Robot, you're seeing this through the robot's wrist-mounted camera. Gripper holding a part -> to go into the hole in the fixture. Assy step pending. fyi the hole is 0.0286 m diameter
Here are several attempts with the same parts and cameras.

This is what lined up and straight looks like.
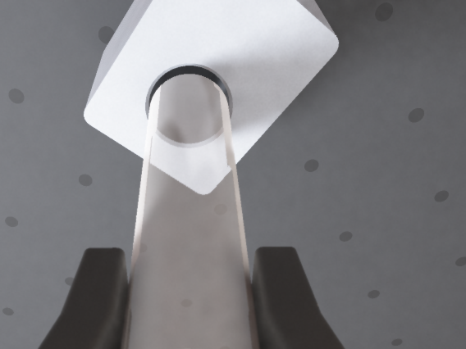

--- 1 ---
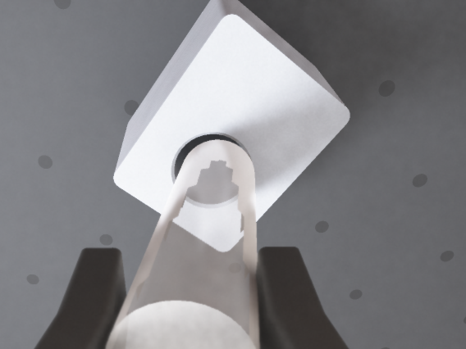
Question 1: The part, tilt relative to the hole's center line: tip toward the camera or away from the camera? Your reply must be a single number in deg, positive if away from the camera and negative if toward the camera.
9
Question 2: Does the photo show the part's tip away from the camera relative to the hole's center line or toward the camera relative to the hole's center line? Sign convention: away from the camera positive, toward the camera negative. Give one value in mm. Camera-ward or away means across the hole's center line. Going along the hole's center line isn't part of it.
-0.1

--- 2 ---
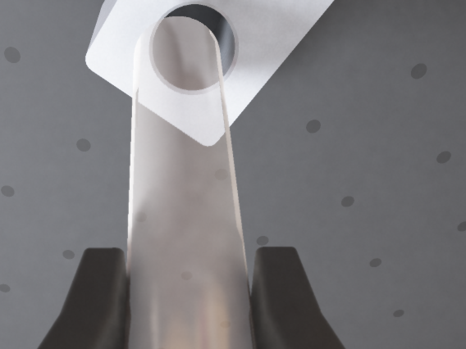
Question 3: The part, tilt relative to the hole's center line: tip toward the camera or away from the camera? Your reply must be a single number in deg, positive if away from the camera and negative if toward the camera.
-13
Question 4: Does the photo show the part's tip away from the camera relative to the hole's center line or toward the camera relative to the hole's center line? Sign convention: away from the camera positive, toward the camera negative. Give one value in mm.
-3.4

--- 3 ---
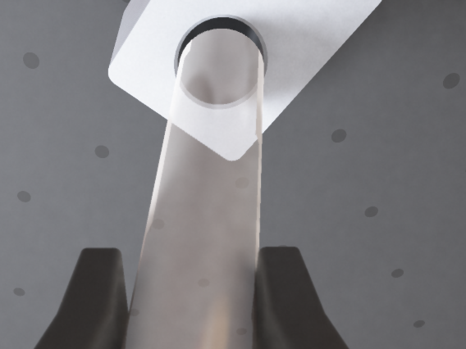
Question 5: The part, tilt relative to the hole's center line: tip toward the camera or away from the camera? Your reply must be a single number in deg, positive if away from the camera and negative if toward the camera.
-8
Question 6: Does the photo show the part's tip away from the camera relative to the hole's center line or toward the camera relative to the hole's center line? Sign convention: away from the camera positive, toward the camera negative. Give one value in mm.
-0.1
